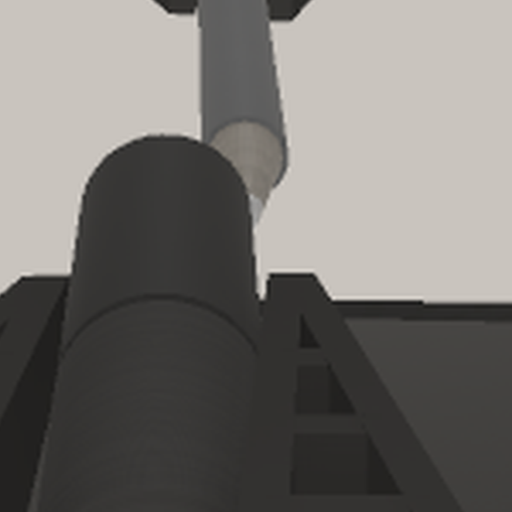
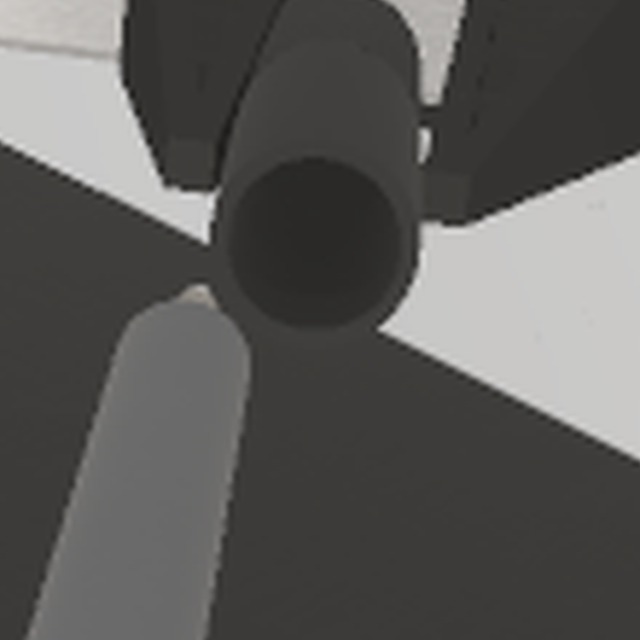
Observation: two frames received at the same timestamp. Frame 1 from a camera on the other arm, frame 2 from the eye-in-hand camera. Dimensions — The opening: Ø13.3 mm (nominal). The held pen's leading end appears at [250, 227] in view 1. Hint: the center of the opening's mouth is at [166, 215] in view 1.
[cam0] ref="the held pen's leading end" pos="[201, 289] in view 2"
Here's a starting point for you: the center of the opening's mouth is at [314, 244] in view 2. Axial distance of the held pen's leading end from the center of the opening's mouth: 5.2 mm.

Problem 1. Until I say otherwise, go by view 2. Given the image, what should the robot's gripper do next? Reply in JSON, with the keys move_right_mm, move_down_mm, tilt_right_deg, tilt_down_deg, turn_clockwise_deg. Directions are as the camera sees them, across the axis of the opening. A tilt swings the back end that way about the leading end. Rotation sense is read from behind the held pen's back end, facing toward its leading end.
{"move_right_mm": 8.4, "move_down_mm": -2.3, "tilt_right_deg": 0, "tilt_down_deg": 0, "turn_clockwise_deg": 0}
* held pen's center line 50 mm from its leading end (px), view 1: [239, 87]
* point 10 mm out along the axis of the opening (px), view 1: [167, 182]
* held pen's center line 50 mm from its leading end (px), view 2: [155, 479]
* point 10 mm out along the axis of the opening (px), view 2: [310, 275]
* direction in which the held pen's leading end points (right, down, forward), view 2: [0.01, -0.37, 0.93]
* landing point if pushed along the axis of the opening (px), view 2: [204, 273]
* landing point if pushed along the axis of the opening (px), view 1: [252, 245]
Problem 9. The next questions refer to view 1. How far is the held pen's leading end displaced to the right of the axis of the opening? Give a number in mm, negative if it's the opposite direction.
8
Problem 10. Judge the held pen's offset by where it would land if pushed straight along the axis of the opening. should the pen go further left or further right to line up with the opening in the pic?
further left
